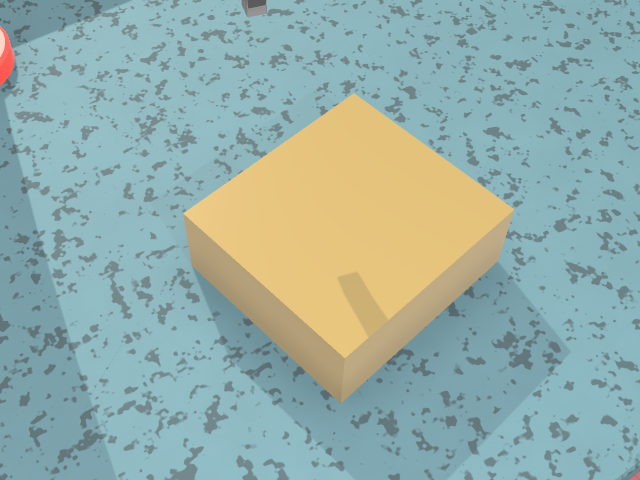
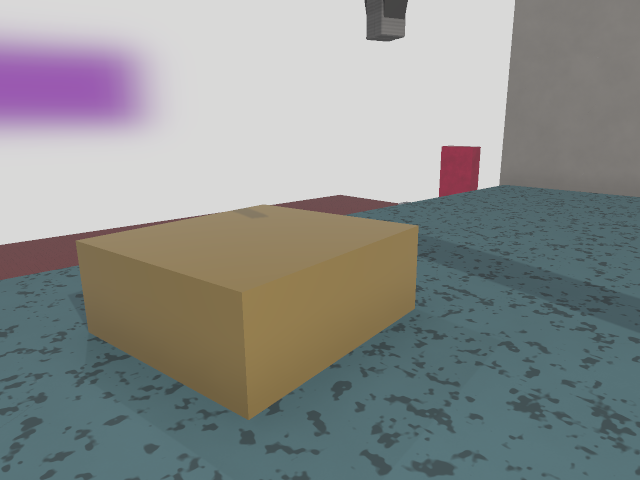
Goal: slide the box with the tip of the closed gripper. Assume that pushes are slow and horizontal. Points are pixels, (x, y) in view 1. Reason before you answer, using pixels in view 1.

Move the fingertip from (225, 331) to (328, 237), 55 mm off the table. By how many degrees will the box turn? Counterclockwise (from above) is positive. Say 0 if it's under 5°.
Center of mass: (347, 238)
Looking along the push, its line passes 1 mm left of the center of mass.
That leaves almost no lever to turn it.
Answer: 0
